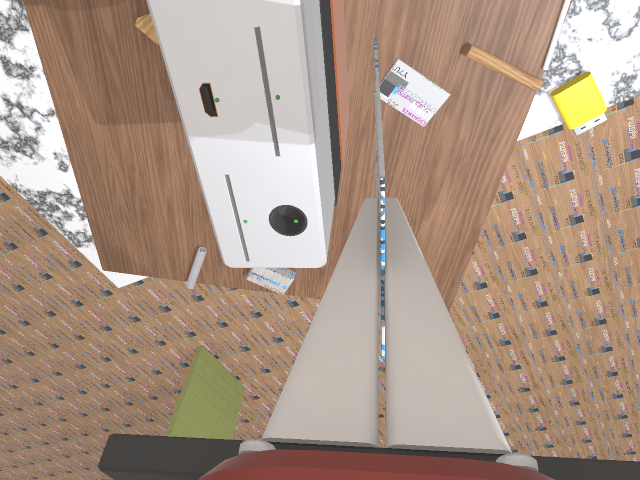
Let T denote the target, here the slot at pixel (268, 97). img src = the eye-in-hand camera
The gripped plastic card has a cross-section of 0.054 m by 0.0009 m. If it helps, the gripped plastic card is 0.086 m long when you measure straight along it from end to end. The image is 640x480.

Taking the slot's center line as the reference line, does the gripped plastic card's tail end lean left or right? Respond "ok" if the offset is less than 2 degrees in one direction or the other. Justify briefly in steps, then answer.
Leading end at [376, 116]
50 mm back along its center line: [379, 192]
If it were straight, that would be at [375, 192]
The difference has a component of 3.8 px right
At about 3.56 px/mm, that's 3.8 / 3.56 = 1.1 mm
Its tail end leans asin(1.1 / 50) = 1° that way, so its leading end points left
So: ok
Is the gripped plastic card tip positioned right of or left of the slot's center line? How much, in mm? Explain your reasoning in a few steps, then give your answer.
Leading end at [376, 116], slot at [268, 97]
Gap along the axis ≈ 25.1 mm
Pushed straight in, it lands at [376, 89]
Its miss has a component of 103.2 px right
Scale that way ≈ 2.44 px/mm
Offset = 103.2 / 2.44 = 42.3 mm
So: right, 42.3 mm
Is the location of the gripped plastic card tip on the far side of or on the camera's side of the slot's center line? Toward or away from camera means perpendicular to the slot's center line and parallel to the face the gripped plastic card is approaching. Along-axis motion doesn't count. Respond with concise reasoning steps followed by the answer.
Leading end at [376, 116], slot at [268, 97]
Gap along the axis ≈ 25.1 mm
Pushed straight in, it lands at [376, 89]
Its miss has a component of 36.0 px towards the camera
Scale that way ≈ 2.35 px/mm
Offset = 36.0 / 2.35 = 15.3 mm
So: camera's side
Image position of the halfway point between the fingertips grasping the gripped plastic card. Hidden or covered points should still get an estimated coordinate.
[381, 210]
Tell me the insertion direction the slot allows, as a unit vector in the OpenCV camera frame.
[0.10, -0.63, 0.77]
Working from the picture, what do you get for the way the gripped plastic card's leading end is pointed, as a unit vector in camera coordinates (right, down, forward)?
[0.08, -0.63, 0.77]
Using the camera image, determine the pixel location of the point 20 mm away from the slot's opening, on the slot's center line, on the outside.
[258, 118]
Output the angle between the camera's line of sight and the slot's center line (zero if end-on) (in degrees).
25 degrees
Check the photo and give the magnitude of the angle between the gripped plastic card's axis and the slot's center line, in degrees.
1 degree
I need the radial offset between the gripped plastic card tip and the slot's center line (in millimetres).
44.9 mm
